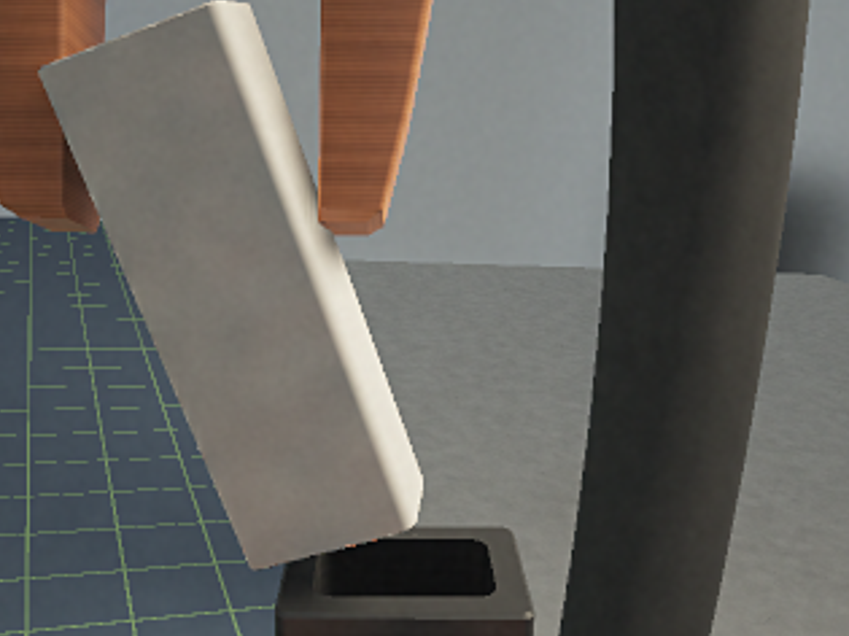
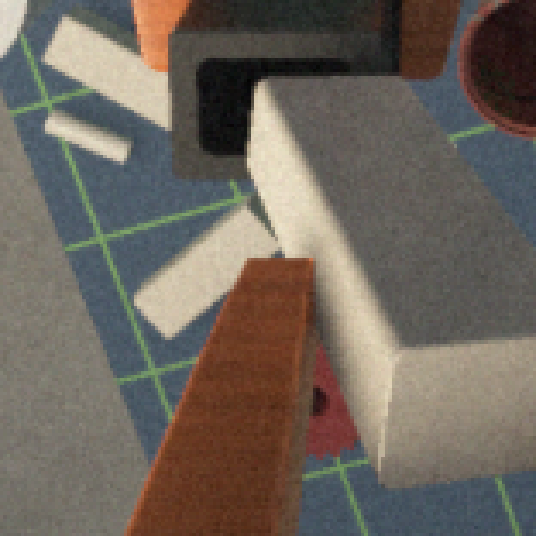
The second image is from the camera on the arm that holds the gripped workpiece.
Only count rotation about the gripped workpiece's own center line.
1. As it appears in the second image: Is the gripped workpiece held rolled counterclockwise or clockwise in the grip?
clockwise
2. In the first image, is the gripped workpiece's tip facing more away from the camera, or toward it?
away
